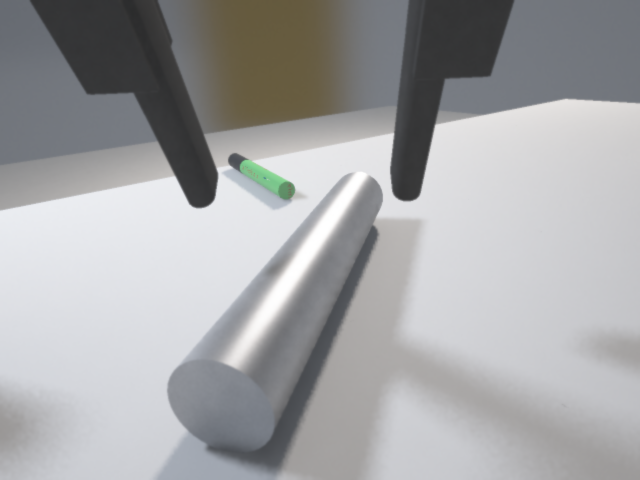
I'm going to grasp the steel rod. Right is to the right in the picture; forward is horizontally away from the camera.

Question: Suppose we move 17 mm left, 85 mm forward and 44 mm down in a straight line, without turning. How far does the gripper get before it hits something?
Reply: About 74 mm
